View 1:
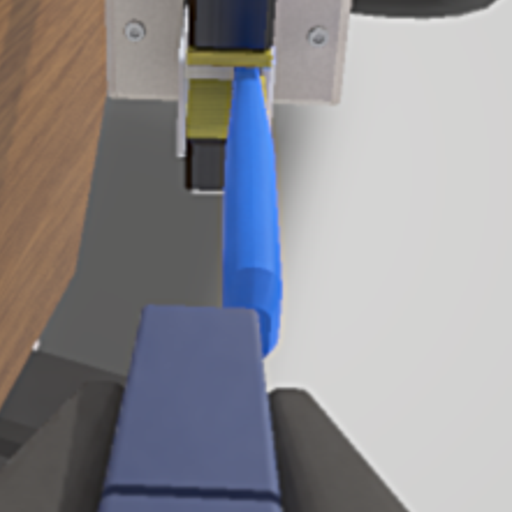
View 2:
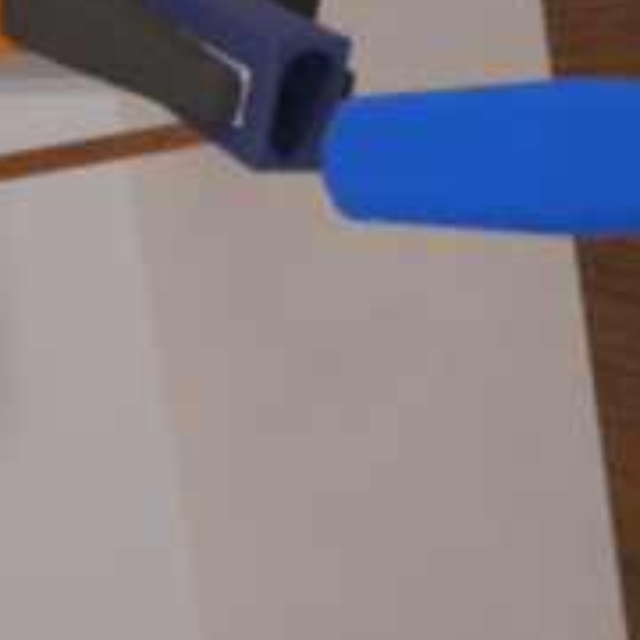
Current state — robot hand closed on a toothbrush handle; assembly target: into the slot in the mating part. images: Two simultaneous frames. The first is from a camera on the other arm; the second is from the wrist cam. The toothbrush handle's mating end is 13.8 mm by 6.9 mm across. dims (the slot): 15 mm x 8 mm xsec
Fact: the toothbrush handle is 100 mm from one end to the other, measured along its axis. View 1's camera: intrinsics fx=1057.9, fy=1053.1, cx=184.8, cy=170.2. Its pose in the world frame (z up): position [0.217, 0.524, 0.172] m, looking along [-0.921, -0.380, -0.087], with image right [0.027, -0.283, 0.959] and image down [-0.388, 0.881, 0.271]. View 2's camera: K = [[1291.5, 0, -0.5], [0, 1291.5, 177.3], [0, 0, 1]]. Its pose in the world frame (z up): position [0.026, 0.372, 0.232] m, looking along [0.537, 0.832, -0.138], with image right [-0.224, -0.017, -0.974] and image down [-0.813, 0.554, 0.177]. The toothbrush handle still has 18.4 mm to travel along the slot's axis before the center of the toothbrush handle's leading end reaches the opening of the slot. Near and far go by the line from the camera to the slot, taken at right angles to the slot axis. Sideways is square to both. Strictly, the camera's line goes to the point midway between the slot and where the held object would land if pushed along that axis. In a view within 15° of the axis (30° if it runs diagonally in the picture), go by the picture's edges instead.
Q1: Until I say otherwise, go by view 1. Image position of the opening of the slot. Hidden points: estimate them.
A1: (196, 393)
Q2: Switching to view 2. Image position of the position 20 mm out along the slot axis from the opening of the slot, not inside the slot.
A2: (392, 159)
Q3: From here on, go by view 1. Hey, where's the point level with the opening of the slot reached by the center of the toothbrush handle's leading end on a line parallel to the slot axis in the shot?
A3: (258, 400)
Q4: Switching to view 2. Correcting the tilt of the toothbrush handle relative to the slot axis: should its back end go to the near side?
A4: No
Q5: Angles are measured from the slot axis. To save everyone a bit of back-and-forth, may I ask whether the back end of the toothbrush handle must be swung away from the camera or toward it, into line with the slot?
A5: Away
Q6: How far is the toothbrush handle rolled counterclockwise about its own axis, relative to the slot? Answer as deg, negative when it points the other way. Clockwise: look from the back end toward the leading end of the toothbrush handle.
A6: 0
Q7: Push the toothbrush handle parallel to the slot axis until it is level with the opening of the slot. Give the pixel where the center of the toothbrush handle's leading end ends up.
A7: (260, 110)
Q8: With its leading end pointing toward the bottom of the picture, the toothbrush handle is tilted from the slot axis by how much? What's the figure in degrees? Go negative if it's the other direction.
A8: 18
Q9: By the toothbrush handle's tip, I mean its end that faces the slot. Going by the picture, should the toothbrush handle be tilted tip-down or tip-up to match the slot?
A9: tip-up
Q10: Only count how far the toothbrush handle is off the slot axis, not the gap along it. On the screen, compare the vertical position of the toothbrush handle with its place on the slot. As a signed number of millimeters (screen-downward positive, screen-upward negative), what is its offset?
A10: +3.1 mm
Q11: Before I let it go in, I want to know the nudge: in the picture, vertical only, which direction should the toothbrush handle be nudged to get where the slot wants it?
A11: Up
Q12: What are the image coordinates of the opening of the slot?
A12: (303, 106)
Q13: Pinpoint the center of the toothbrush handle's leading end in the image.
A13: (338, 158)
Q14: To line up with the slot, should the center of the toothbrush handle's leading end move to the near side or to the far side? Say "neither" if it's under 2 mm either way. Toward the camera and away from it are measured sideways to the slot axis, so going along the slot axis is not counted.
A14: Far side
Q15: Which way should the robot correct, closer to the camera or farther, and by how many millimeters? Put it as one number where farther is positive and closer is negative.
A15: +5.2 mm
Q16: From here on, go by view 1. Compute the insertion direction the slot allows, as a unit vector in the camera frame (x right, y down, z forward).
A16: [-0.03, 0.19, -0.98]
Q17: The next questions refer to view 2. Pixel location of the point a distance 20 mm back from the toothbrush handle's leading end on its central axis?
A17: (452, 158)
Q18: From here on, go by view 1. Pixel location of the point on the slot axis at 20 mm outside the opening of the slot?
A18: (199, 325)
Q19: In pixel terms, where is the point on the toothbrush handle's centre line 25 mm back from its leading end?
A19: (249, 216)
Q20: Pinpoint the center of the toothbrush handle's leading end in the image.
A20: (252, 335)
